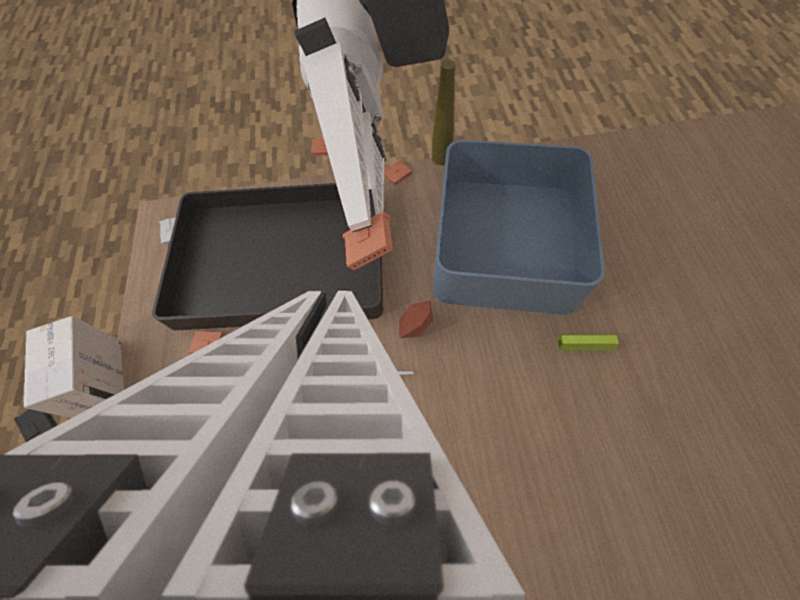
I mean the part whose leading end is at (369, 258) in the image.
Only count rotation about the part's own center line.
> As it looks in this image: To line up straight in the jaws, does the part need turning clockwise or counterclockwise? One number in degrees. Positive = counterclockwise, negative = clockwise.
-18
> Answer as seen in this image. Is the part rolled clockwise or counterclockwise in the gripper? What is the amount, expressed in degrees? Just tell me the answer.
Counterclockwise, 18 deg
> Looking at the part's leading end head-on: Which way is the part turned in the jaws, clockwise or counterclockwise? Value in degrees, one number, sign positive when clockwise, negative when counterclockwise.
-18
